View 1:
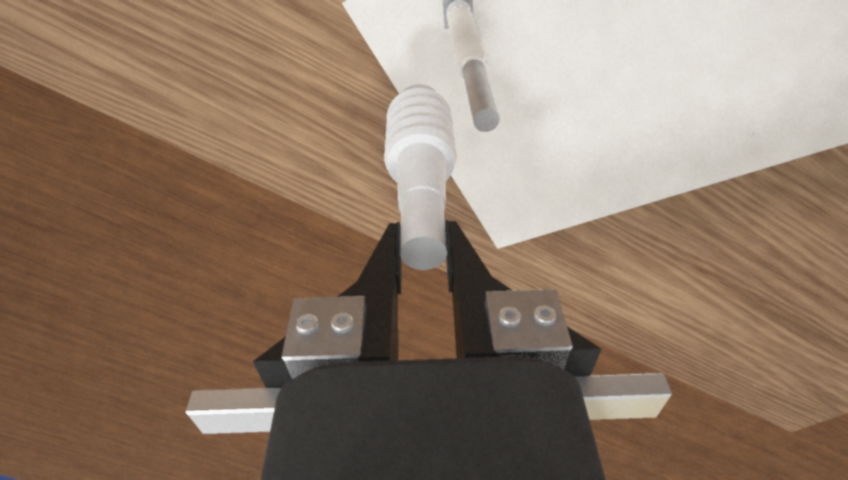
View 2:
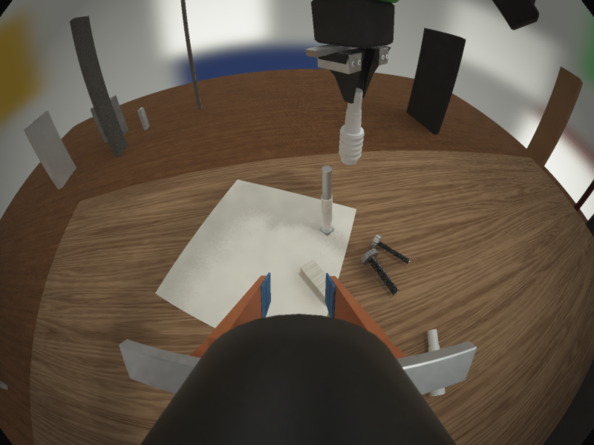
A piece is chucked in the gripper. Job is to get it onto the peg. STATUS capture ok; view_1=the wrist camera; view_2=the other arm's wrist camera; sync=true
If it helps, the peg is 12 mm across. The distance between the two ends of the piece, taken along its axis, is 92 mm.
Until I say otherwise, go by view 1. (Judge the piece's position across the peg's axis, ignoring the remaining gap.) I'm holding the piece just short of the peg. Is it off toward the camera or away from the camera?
It's off toward the camera.
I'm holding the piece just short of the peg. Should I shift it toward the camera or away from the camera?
I should shift it away from the camera.
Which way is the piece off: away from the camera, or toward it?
toward
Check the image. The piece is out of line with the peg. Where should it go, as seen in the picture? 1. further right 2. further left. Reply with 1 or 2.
1
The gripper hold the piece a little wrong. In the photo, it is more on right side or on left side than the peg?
Left side
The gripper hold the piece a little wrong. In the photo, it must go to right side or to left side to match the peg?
Right side
